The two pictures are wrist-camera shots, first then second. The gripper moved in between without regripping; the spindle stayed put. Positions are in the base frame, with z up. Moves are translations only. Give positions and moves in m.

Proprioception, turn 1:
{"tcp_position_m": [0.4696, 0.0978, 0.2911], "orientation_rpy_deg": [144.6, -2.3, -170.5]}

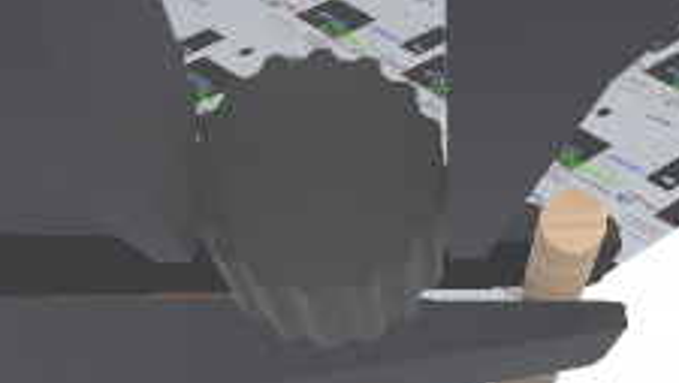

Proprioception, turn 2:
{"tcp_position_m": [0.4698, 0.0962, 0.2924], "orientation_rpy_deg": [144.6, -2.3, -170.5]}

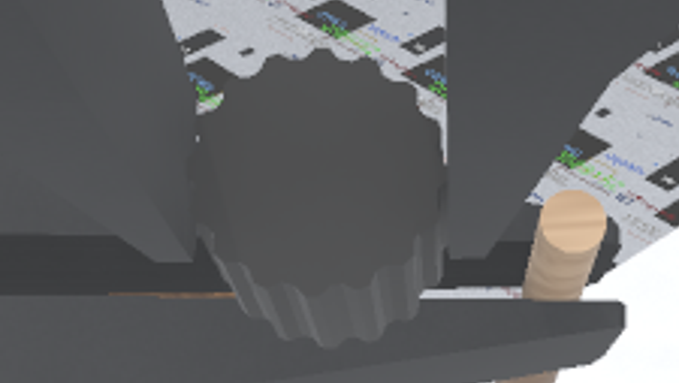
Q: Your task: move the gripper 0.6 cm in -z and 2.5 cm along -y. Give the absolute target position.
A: [0.4698, 0.0712, 0.2864]
